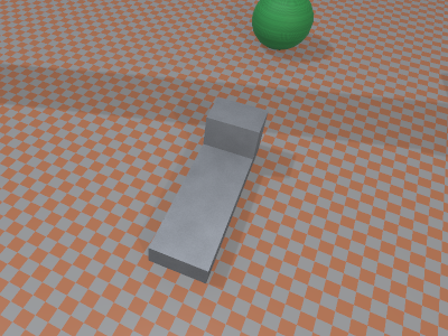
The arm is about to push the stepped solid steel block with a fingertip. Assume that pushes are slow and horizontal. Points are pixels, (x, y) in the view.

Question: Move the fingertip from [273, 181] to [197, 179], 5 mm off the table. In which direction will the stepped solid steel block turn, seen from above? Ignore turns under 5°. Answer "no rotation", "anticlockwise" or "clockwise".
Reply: anticlockwise
